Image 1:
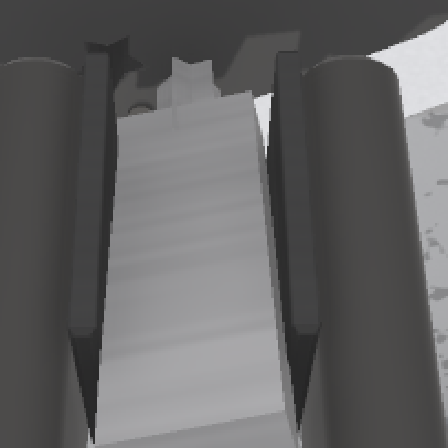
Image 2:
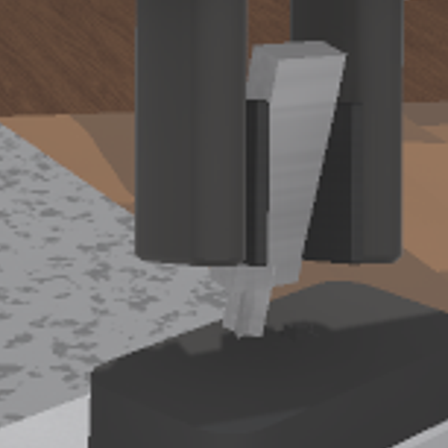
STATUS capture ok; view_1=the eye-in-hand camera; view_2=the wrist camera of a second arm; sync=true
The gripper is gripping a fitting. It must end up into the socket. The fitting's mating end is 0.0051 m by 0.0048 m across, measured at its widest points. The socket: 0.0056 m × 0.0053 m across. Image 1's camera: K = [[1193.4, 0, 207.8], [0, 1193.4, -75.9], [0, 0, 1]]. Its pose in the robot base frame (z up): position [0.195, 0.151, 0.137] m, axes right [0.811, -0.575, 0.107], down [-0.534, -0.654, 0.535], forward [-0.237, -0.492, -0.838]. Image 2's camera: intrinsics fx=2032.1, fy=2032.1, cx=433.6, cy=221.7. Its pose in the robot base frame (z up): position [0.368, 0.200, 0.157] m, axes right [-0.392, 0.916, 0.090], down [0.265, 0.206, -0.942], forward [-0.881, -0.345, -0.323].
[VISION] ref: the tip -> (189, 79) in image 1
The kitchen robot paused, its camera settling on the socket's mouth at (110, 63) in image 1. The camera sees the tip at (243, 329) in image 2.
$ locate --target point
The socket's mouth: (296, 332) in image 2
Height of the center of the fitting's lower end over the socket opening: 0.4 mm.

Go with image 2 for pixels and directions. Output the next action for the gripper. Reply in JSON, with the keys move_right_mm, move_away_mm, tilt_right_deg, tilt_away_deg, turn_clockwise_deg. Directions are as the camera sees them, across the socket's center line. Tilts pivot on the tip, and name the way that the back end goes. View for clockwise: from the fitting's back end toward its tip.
{"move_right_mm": 6.4, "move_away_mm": 1.4, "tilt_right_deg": -7, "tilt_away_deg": 4, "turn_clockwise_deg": -10}
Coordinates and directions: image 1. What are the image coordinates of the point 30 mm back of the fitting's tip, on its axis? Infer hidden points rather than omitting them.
(196, 370)
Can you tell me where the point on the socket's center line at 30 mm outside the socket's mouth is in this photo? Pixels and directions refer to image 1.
(130, 391)
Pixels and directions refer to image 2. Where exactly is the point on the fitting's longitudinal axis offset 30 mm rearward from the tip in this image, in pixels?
(290, 98)
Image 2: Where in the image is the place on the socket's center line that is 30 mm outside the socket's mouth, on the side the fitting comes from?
(313, 93)
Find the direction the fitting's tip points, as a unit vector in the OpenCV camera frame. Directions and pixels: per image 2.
[-0.22, 0.90, 0.37]
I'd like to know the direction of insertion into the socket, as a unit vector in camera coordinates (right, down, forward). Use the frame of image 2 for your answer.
[-0.09, 0.94, 0.32]
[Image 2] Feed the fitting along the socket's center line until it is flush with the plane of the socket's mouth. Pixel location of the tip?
(243, 332)
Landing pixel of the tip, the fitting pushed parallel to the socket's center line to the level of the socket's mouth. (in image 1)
(189, 75)
